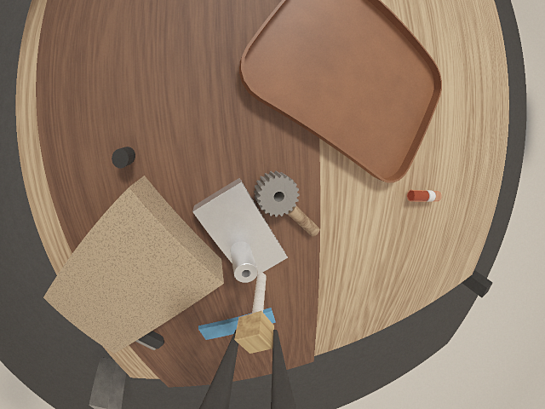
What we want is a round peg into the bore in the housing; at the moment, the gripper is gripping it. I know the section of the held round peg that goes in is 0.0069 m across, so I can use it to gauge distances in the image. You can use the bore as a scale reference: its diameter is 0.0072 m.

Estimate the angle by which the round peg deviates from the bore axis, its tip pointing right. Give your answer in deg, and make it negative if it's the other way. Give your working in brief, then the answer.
Tip at (262, 273)
50 mm back along its center line: (256, 322)
If it were straight, that would be at (279, 321)
The difference has a component of 22.4 px left
At about 1.65 px/mm, that's 22.4 / 1.65 = 13.6 mm
Its back end leans asin(13.6 / 50) = 16° that way, so its tip points right
So: 16
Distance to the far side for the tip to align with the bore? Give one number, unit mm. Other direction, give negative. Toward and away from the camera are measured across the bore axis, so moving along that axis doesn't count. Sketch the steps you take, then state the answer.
Tip at (262, 273), bore at (246, 273)
Gap along the axis ≈ 1.6 mm
Pushed straight in, it lands at (261, 272)
Its miss has a component of 2.8 px to the far side
Scale that way ≈ 0.99 px/mm
Offset = 2.8 / 0.99 = 2.8 mm
So: -2.8
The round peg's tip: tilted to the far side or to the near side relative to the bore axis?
far side
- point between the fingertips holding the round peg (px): (256, 330)
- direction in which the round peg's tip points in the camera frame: [0.00, -0.33, 0.94]
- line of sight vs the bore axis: 38 deg
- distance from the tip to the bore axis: 12.3 mm
